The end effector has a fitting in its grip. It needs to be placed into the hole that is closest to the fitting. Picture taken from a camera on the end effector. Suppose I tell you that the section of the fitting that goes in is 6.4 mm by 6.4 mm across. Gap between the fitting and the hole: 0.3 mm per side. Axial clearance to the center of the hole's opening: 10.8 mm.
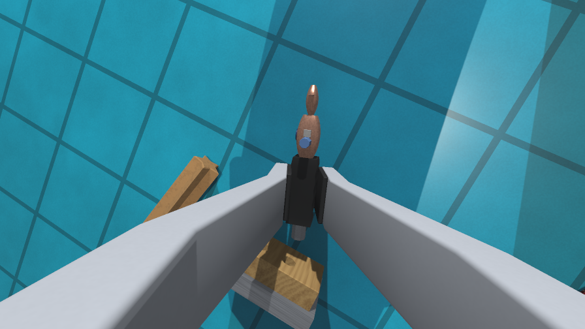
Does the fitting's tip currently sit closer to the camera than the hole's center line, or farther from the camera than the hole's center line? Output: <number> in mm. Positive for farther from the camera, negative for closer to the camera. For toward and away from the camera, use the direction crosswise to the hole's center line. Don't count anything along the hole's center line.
4.4
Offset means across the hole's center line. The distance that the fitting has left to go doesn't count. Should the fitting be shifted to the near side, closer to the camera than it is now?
Yes
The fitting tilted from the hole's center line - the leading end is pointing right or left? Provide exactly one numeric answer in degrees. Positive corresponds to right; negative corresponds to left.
18
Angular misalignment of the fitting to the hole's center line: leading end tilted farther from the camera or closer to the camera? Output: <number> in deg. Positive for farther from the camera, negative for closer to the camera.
6
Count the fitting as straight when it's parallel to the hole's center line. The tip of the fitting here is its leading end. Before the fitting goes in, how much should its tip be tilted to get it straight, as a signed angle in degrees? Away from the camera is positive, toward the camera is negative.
-6°
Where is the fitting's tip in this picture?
x=298, y=237
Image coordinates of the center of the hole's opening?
x=288, y=261
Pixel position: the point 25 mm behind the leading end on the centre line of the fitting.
x=303, y=188
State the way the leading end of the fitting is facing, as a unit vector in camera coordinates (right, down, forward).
[-0.09, 0.98, 0.20]
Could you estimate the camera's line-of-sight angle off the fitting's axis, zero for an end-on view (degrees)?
63
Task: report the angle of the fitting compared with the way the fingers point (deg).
90
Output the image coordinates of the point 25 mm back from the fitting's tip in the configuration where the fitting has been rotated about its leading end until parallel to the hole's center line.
x=320, y=192
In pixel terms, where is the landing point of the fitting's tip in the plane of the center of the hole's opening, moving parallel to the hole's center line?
x=289, y=256
